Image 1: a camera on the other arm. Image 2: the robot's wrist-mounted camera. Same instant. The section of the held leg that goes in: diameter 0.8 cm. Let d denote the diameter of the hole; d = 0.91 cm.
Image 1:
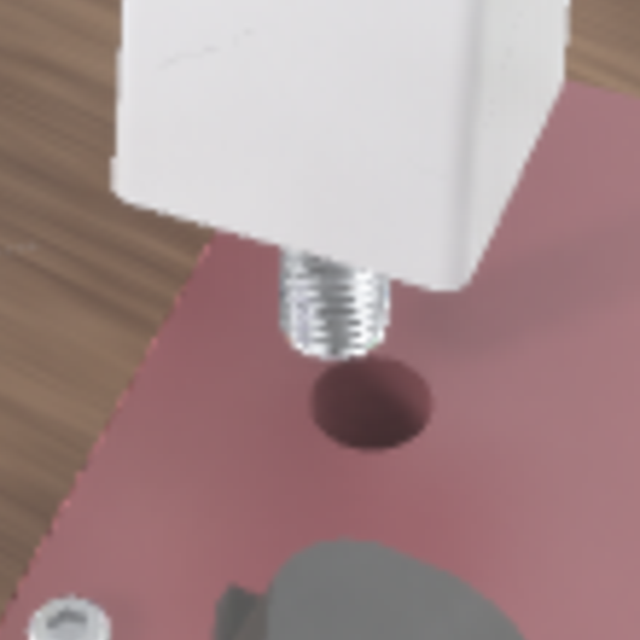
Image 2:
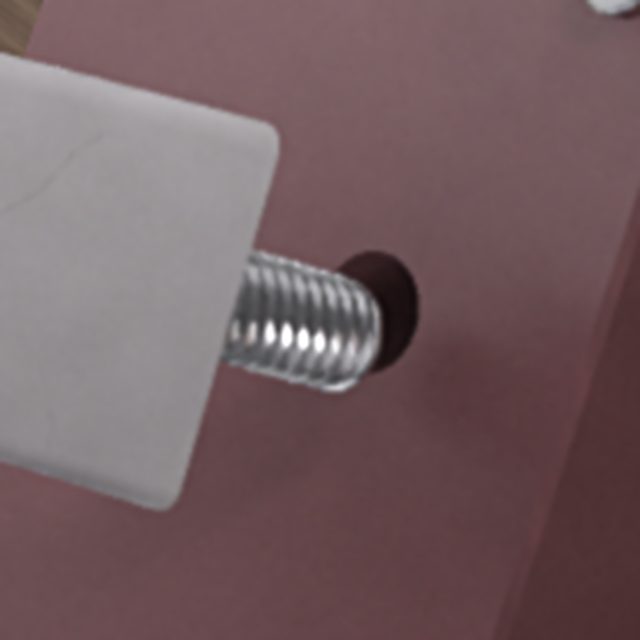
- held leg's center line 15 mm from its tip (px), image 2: [158, 282]
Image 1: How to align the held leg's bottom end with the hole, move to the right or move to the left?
right
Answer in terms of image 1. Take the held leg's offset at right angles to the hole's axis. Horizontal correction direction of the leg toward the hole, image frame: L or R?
R
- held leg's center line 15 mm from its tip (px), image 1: [342, 169]
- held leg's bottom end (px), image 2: [340, 334]
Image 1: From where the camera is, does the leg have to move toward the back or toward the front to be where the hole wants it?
front
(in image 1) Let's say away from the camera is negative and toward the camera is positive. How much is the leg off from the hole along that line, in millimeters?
-3.1 mm
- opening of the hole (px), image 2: [367, 312]
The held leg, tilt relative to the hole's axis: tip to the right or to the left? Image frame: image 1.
left
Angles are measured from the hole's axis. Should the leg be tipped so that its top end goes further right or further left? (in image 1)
left
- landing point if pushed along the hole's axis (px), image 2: [397, 354]
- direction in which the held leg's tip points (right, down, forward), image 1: [-0.08, 0.65, 0.76]
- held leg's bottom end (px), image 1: [332, 323]
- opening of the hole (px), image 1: [371, 402]
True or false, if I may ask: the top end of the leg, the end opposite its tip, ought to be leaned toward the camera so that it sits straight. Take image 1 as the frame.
True
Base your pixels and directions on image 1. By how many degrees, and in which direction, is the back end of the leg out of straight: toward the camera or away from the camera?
2°, away from the camera
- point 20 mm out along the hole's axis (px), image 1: [374, 209]
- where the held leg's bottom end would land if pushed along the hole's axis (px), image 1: [332, 370]
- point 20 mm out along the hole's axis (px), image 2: [143, 232]
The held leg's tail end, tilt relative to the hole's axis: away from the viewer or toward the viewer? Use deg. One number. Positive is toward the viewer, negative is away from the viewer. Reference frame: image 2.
-2
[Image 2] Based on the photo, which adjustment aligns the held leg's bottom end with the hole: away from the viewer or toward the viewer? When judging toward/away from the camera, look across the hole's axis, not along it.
away
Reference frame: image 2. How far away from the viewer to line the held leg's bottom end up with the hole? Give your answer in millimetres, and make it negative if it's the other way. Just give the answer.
3.6
